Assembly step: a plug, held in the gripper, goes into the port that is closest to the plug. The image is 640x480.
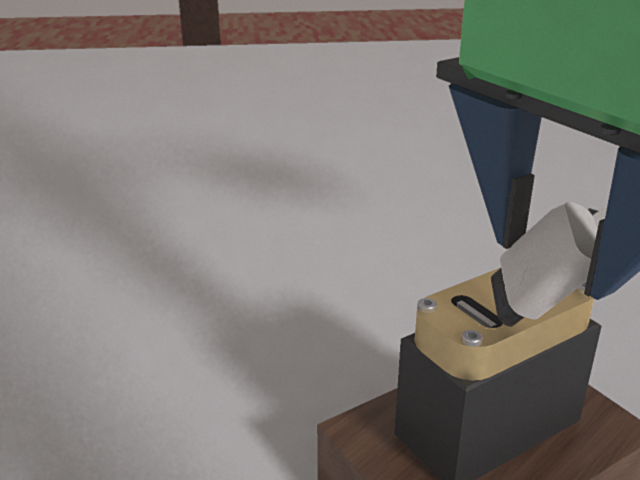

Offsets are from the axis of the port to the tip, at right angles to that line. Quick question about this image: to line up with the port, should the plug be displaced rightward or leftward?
It should be displaced leftward.
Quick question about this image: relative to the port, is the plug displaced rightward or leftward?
It's displaced rightward.
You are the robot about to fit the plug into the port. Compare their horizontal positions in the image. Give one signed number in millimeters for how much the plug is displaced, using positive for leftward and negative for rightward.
-8.2 mm
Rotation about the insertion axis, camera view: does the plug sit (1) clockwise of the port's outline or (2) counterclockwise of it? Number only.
1
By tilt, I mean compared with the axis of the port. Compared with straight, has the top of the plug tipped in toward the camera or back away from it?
It has tipped 13 degrees in toward the camera.
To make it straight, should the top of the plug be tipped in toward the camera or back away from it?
It should be tipped 13 degrees back away from the camera.
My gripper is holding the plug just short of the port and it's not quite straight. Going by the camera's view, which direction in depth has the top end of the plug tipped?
Toward the camera
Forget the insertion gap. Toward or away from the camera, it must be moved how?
Away from the camera
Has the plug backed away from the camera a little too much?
No
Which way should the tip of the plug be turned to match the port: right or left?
Right
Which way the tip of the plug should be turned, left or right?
It should be turned to the right.
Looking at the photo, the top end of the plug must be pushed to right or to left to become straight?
left
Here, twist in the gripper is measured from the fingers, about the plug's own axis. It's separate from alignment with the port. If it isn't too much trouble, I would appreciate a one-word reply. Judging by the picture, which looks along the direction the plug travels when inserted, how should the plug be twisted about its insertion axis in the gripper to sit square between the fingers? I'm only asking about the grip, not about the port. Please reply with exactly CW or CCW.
CCW
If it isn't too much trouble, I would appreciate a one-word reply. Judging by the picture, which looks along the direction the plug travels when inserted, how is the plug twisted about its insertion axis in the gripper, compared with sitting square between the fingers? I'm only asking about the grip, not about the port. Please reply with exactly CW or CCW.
CW
